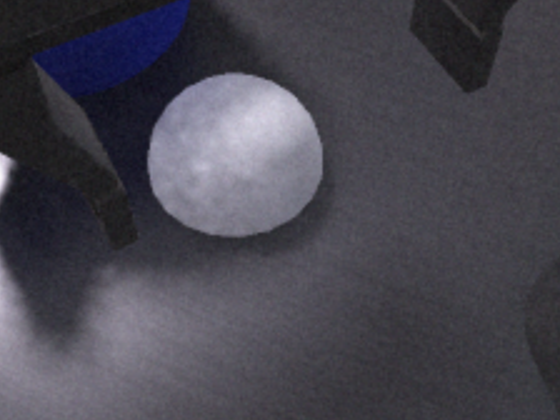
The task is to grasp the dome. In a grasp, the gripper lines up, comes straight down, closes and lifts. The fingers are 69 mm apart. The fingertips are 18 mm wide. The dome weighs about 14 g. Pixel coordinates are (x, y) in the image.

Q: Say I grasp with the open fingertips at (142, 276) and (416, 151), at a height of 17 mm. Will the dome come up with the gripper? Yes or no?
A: No
